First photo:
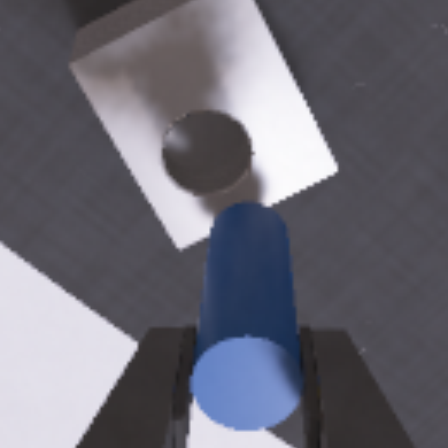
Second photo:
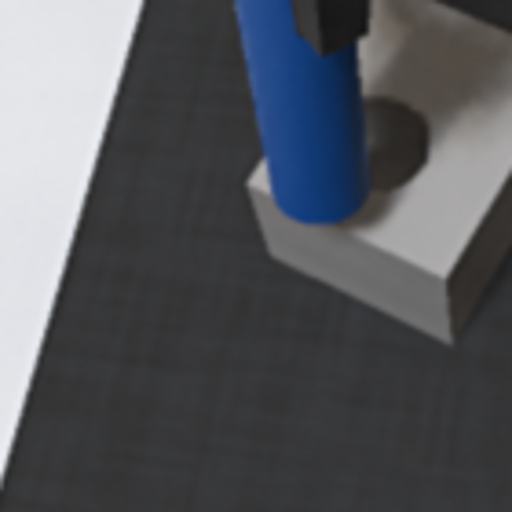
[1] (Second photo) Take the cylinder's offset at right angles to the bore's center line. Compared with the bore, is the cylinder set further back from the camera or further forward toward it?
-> Further forward

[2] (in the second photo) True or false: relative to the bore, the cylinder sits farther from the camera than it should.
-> False

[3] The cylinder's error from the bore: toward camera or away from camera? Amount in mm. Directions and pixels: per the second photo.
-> Toward camera, 14.4 mm.

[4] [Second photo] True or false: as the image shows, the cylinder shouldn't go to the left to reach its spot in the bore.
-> True

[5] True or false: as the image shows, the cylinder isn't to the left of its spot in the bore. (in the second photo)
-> False

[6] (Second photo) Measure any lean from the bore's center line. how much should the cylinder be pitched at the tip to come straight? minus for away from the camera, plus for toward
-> -8.7°

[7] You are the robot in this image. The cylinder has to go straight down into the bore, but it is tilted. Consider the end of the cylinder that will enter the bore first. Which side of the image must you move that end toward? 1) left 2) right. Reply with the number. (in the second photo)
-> 2
